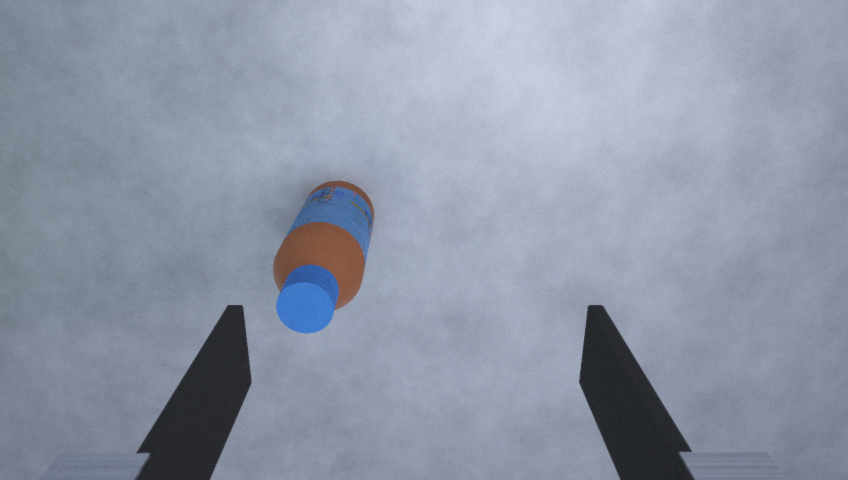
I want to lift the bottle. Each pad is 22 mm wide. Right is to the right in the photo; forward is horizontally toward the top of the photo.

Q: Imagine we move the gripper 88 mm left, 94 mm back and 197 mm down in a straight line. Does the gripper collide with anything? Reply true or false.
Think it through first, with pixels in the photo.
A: Path of the gripper's tip: [416, 343] to [268, 308]
Height above the table: 278 mm to 81 mm
After 207 mm, a finger hits the bottle at [348, 294].
Answer: true
